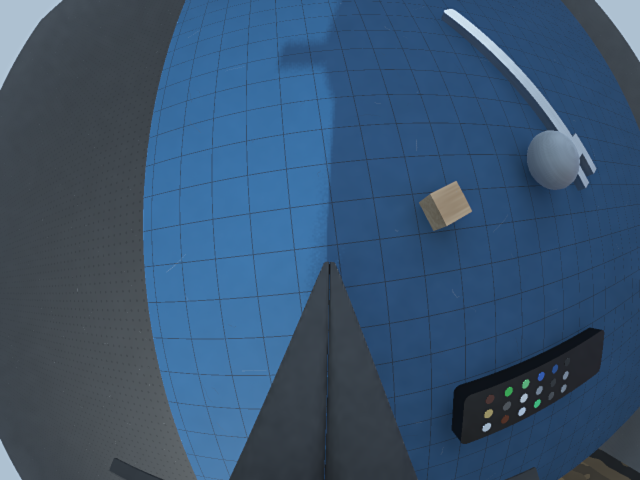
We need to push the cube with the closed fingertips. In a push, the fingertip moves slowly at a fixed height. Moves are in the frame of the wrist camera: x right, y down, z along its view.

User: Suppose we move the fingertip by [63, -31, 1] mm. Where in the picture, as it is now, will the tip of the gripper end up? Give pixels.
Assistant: [432, 213]

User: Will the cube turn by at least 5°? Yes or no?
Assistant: No
